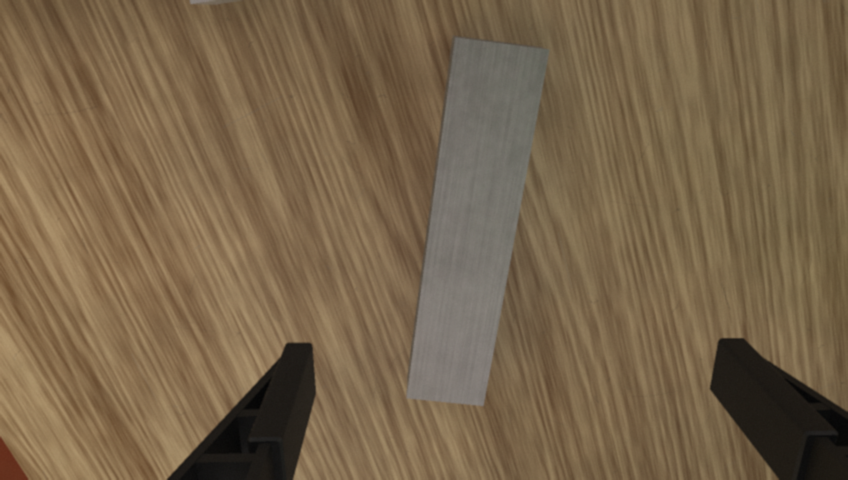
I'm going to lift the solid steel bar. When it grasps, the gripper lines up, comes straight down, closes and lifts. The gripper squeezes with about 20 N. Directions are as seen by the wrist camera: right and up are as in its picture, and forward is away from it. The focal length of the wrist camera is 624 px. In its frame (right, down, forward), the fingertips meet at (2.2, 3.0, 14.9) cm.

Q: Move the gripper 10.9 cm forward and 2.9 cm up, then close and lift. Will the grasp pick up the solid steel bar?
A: Yes

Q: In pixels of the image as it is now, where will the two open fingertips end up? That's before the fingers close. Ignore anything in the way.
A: (361, 243) and (591, 241)

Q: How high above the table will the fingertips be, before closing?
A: 1.1 cm

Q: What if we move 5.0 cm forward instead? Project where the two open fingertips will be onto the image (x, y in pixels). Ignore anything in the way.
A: (342, 335) and (640, 332)

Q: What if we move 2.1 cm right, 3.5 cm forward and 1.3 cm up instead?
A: (405, 298) and (728, 295)

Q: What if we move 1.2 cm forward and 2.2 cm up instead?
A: (322, 272) and (691, 268)

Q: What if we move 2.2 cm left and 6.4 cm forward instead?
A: (282, 329) and (561, 326)

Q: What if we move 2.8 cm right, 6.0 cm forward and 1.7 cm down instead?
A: (429, 383) and (713, 380)

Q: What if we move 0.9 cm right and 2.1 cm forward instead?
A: (359, 352) and (708, 348)

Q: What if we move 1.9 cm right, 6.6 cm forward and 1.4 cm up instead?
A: (402, 288) and (678, 285)
